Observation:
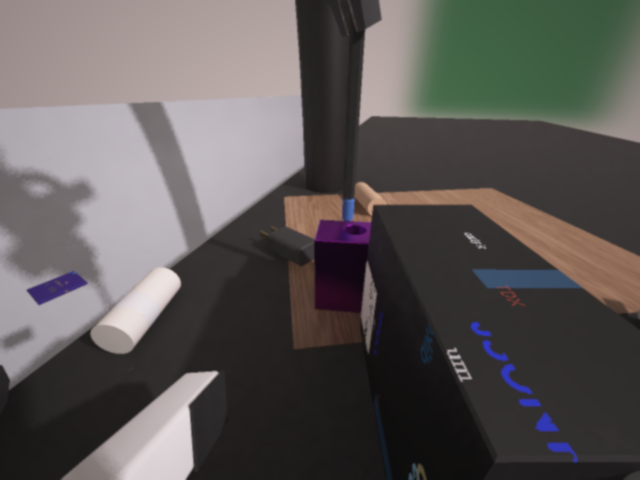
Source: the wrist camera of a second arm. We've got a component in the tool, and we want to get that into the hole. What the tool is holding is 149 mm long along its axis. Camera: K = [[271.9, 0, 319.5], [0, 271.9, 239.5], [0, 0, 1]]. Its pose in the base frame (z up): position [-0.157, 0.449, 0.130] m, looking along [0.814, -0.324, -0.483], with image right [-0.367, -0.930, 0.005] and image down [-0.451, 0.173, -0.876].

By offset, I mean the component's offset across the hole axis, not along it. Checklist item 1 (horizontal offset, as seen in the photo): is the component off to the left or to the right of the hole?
Left

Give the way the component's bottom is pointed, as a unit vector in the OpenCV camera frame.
[0.00, 0.87, 0.49]

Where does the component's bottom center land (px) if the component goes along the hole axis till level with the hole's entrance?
(347, 222)

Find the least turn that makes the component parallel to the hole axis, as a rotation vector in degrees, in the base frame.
[0, 0, 0]

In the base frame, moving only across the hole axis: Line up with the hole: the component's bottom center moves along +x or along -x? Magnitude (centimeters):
-x, 1.06 cm

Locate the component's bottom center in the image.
(347, 219)

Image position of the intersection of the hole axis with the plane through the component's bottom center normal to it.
(355, 226)

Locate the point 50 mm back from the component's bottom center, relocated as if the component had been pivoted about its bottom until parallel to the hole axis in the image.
(352, 138)

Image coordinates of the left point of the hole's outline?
(343, 228)

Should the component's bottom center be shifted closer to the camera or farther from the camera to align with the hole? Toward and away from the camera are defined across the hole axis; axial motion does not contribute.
Closer

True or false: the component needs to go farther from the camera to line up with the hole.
False

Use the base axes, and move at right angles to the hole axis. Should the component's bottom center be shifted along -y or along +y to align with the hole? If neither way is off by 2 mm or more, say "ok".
ok

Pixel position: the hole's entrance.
(355, 229)

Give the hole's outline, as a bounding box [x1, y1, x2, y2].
[343, 224, 366, 234]

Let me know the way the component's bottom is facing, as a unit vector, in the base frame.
[0.00, -0.01, -1.00]

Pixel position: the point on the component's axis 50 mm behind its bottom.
(351, 138)

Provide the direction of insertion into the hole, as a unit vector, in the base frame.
[0.00, 0.00, -1.00]

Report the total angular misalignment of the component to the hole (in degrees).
0°
